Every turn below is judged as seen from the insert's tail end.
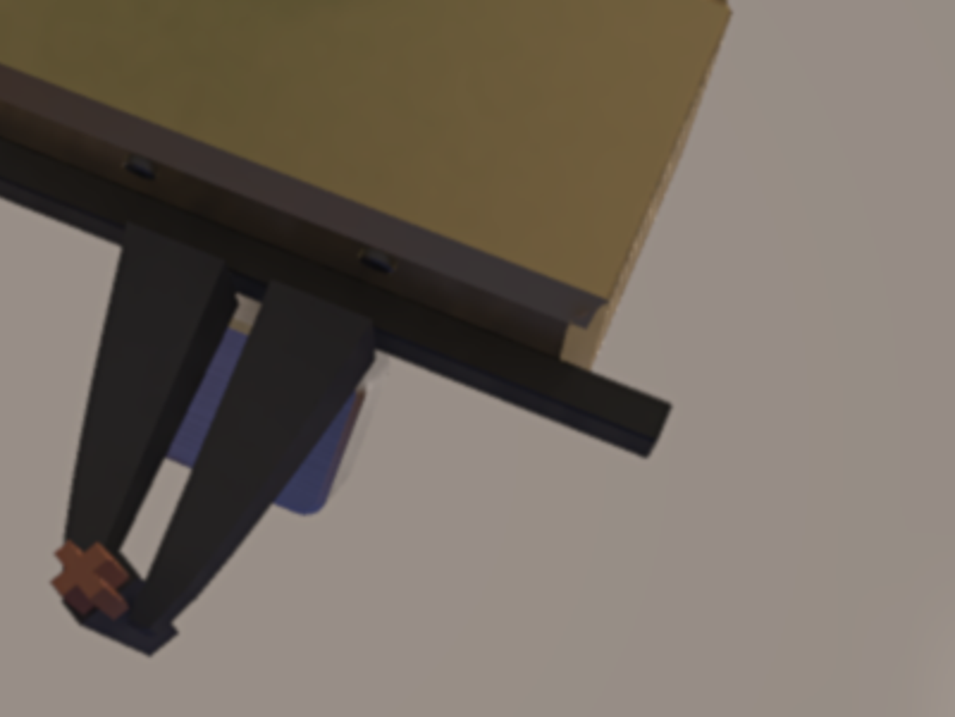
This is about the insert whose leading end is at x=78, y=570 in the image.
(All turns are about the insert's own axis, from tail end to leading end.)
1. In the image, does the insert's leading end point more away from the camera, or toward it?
toward
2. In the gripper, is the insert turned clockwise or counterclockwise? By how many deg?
counterclockwise, 27°
